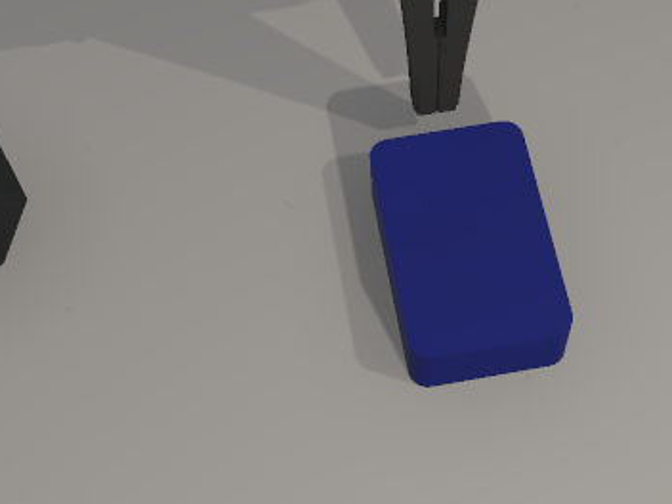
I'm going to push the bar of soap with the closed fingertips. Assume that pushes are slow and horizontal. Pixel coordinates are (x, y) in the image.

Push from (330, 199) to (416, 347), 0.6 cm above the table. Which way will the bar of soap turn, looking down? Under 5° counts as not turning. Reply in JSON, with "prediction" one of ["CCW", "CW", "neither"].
{"prediction": "CCW"}
